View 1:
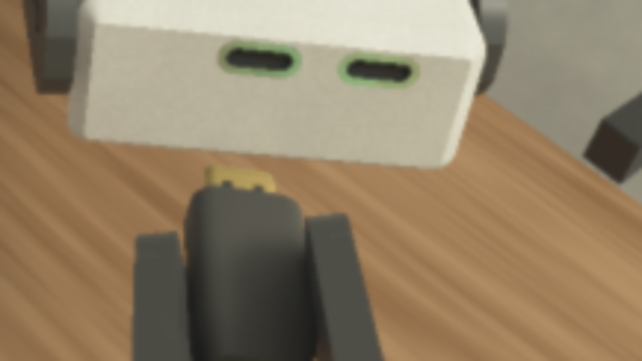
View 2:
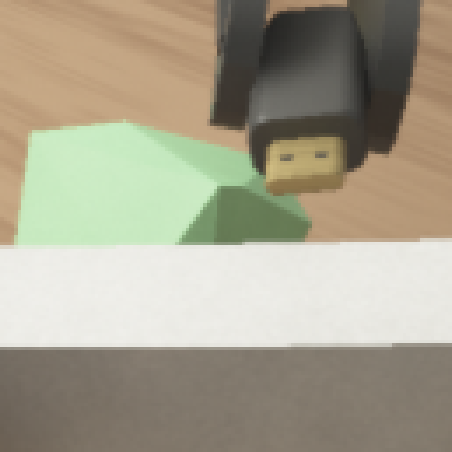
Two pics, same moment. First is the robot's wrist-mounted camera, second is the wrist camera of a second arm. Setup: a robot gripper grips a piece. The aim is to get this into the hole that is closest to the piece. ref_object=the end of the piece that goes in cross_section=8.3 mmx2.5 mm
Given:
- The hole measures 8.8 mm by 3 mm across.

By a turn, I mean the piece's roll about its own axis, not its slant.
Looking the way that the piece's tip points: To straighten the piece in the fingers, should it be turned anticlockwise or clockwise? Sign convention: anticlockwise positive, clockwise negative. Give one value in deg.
18

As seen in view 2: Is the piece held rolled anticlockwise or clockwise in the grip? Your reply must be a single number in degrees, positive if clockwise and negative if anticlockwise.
-18

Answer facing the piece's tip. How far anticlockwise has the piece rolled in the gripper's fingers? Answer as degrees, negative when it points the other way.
18

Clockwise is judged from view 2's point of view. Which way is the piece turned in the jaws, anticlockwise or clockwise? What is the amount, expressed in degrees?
Anticlockwise, 18°

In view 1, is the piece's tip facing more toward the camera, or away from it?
Away
